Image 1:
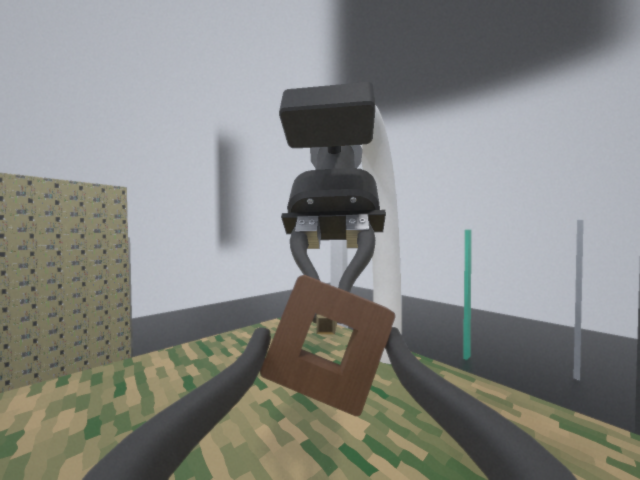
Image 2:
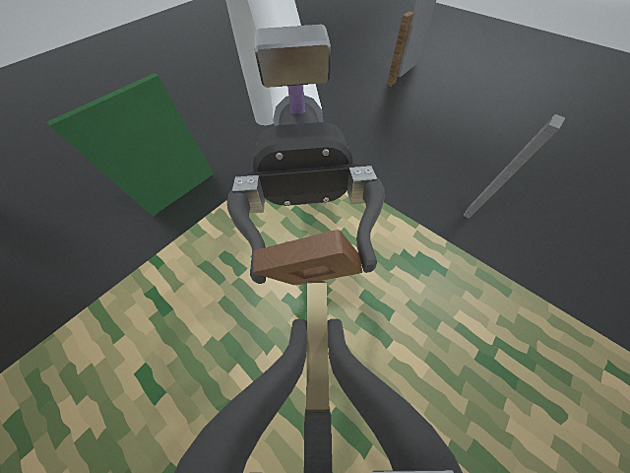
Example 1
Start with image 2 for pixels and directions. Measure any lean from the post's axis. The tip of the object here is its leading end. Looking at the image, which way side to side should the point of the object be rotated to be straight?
Left
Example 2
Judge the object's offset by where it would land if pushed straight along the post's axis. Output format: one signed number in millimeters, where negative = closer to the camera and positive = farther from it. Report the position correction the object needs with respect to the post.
-3.9
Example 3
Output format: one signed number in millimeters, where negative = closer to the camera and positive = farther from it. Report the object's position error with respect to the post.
3.9
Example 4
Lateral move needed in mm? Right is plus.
1.9 mm
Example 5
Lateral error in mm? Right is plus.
-1.9 mm
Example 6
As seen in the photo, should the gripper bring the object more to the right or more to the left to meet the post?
It should bring it more to the right.
